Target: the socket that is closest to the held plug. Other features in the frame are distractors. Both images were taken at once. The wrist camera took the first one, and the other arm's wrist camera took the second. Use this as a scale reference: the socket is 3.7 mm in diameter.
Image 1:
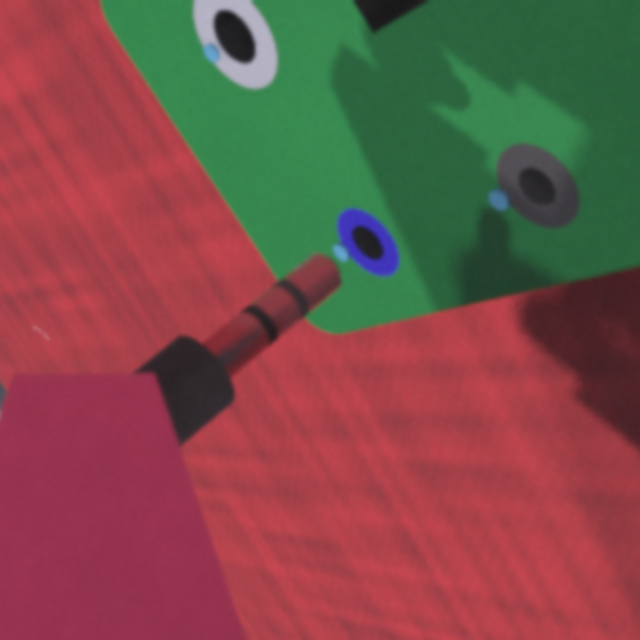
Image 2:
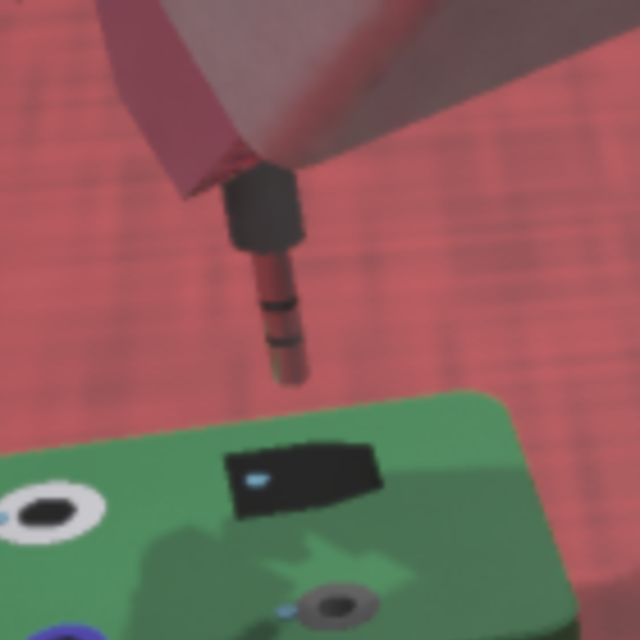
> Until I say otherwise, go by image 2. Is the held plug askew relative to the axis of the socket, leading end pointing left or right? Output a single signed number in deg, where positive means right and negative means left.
0
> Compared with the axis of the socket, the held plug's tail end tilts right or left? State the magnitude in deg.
0°
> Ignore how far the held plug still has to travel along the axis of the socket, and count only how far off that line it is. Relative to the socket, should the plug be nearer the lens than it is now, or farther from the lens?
Nearer
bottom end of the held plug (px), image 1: (329, 267)
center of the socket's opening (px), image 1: (537, 186)
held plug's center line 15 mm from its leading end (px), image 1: (194, 378)
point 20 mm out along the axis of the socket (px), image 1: (378, 321)
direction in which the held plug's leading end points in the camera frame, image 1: [0.74, -0.60, 0.30]
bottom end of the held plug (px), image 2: (292, 380)
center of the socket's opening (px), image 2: (336, 606)
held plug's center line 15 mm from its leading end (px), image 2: (266, 226)
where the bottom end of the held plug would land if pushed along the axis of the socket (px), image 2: (326, 574)
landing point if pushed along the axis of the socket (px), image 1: (499, 128)
